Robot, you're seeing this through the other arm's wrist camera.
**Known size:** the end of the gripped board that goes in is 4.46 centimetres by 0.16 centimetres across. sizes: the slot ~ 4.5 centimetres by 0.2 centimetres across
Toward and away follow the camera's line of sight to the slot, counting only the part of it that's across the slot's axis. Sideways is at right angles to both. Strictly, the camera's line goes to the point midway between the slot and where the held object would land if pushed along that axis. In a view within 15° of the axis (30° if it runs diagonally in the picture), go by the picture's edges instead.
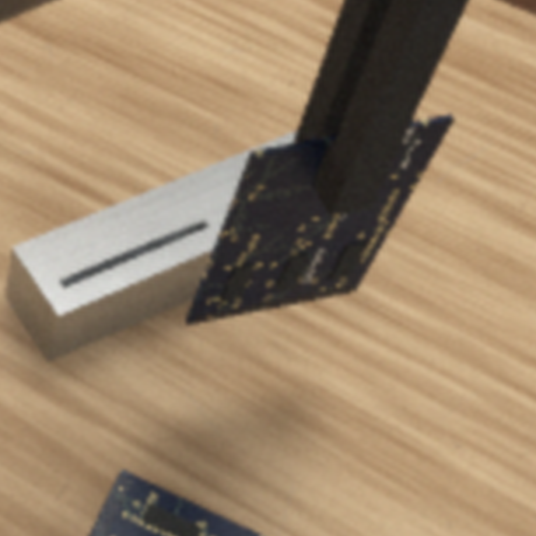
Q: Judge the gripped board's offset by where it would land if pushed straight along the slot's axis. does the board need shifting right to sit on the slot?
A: no
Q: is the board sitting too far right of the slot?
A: yes
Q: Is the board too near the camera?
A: Yes
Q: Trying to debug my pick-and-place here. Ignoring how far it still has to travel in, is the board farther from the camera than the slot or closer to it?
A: Closer
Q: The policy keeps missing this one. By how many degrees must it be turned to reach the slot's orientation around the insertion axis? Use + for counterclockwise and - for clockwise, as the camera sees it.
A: 13°
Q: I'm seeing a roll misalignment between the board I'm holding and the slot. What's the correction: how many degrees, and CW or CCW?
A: 13° CCW
